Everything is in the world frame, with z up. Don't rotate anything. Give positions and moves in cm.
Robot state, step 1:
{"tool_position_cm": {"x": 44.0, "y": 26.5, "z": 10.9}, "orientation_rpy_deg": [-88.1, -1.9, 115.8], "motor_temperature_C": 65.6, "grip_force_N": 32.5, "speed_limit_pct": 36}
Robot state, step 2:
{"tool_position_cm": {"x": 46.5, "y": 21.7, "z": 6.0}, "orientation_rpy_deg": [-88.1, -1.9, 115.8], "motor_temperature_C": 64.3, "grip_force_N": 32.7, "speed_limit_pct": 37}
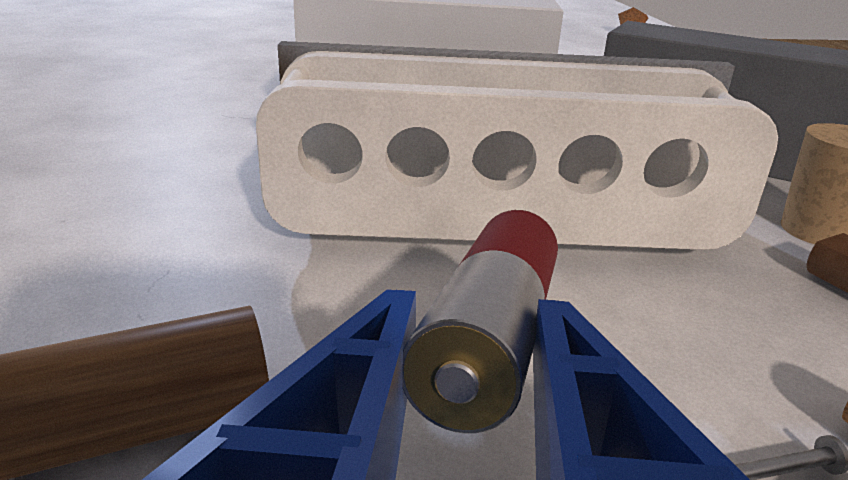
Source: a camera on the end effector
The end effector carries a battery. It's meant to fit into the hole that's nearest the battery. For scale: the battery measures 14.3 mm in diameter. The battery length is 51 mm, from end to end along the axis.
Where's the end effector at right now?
{"x": 46.5, "y": 21.7, "z": 6.0}
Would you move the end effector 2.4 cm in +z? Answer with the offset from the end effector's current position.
{"x": 0.0, "y": 0.0, "z": 2.4}
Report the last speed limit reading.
37%
